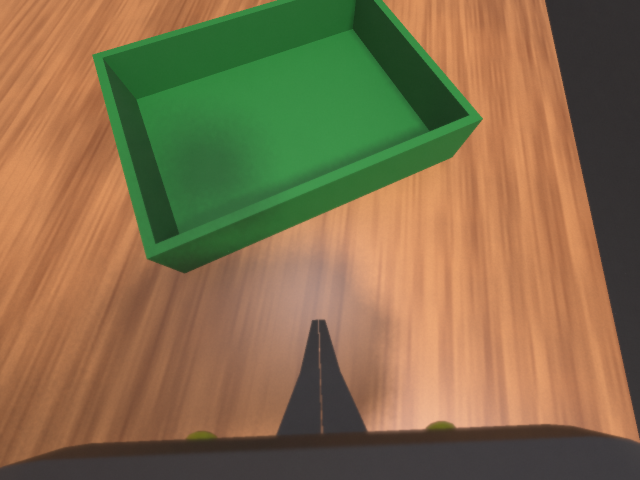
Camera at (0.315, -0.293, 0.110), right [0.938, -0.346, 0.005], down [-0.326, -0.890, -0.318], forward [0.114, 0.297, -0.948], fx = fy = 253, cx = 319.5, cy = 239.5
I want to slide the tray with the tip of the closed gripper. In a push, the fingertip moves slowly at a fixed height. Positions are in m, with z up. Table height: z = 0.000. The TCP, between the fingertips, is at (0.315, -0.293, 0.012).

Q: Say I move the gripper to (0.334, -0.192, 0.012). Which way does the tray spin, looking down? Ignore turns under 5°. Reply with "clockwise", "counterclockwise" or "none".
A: none
